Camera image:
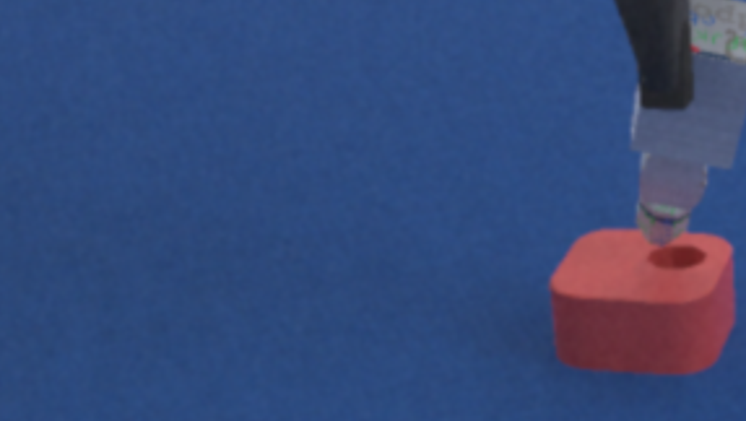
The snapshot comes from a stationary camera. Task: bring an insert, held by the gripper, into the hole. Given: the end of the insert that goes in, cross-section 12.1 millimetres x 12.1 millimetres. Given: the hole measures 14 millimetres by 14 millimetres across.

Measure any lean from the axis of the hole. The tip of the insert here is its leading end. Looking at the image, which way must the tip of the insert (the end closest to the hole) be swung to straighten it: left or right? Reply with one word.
right
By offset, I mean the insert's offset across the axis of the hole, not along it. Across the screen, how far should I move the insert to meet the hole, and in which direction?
4 mm to the right
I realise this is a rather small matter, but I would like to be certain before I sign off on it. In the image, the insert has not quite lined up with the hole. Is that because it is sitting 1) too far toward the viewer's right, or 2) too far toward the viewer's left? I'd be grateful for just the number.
2
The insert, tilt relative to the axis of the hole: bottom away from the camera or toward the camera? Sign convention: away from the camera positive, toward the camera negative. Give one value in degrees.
22
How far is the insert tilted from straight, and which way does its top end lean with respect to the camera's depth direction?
22 degrees, top end toward the camera
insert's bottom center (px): [657, 236]
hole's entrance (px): [676, 257]
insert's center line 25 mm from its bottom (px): [675, 161]
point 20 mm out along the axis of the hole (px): [672, 180]
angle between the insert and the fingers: 25°
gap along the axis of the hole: 5 mm
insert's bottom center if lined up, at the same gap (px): [675, 237]
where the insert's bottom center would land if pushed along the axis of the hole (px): [658, 255]
